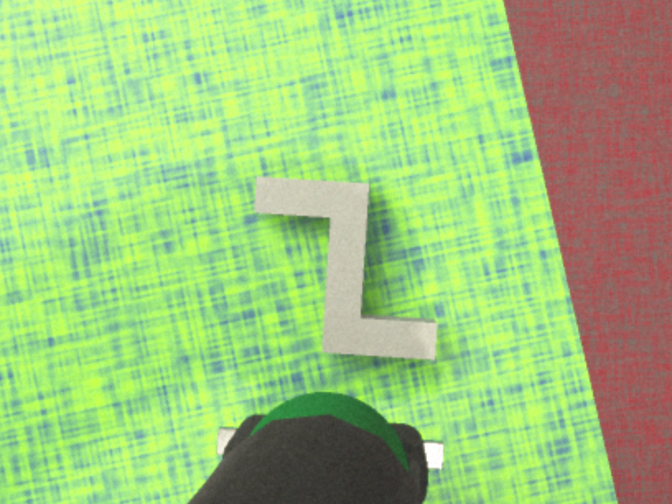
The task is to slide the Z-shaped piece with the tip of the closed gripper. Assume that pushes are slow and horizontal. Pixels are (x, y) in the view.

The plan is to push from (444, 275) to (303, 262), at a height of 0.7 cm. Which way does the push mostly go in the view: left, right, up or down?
left

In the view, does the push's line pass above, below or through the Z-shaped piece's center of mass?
Through it

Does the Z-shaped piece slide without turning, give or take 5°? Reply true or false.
true
